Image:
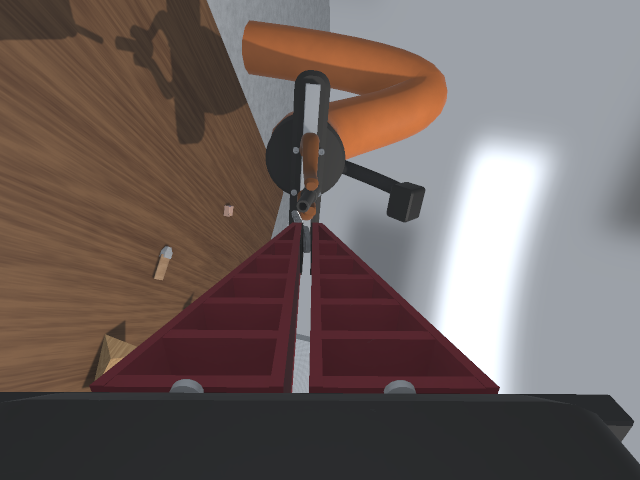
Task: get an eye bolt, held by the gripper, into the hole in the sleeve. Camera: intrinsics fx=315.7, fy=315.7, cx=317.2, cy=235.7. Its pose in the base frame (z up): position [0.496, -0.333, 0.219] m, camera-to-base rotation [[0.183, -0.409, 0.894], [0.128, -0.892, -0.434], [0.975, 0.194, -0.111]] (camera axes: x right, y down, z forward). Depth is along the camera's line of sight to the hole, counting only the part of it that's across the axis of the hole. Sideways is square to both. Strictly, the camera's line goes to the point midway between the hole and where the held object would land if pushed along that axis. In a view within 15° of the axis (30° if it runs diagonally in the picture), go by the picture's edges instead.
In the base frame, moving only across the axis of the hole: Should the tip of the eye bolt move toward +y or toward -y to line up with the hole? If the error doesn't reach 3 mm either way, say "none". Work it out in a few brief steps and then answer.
Move to the right ≈ 1.7 mm, along [0.03, -0.39, 0.92]
Move away from the viewer ≈ -0.7 mm, along [-0.01, -0.92, -0.39]
y: 1.7 × -0.39 + -0.7 × -0.92 = 0.0 mm
Final answer: none

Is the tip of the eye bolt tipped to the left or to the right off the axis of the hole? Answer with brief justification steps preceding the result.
Tip at (294, 213)
30 mm back along its center line: (305, 238)
If it were straight, that would be at (280, 236)
The difference has a component of 22.2 px to the right
At about 2.2 px/mm, that's 22.2 / 2.2 = 10.1 mm
Its back end leans asin(10.1 / 30) = 20° that way, so its tip points to the left
Final answer: Left

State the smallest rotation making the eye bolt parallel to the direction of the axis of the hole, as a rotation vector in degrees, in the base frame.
[0, -22, 1]

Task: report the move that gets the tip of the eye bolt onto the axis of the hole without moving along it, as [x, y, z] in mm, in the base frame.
[0.1, 0.0, 1.8]

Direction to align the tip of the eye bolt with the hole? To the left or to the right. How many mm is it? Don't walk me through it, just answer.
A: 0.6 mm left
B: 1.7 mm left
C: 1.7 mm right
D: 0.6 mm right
C

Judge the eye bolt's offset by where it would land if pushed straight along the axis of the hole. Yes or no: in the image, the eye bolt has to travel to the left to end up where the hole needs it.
No

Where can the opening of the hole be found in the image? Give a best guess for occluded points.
(302, 206)

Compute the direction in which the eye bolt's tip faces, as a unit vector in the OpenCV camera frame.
[-0.22, -0.44, 0.87]

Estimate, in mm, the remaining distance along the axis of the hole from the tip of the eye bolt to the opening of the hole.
12.4 mm

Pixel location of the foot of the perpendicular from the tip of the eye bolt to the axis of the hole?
(298, 214)

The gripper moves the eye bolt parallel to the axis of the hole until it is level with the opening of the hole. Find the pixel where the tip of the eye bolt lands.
(299, 205)
